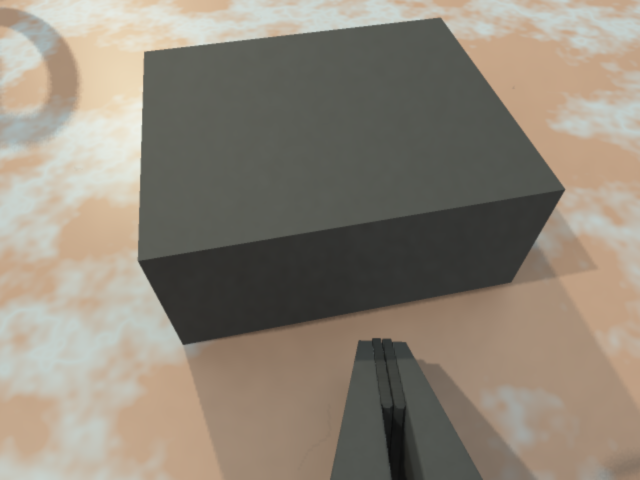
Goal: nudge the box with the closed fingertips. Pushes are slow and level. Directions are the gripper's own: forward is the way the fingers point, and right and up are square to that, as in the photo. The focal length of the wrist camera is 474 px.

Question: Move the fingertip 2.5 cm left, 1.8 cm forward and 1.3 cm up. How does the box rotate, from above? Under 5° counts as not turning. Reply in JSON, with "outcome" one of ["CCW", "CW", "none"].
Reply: {"outcome": "CW"}
